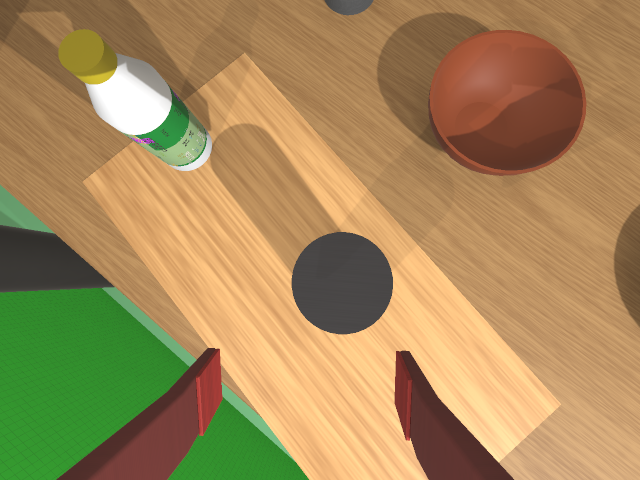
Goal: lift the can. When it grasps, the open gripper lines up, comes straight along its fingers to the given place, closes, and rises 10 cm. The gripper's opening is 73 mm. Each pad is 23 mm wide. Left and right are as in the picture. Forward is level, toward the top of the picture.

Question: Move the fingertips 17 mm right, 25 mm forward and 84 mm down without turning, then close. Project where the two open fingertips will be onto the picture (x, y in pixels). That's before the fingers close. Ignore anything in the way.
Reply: [288, 299] and [393, 300]

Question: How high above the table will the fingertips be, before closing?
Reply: 107 mm

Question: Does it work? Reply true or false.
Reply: true

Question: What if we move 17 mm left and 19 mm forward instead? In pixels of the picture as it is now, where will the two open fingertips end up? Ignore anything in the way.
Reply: [184, 328] and [353, 330]

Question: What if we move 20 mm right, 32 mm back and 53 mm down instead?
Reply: [285, 403] and [413, 406]
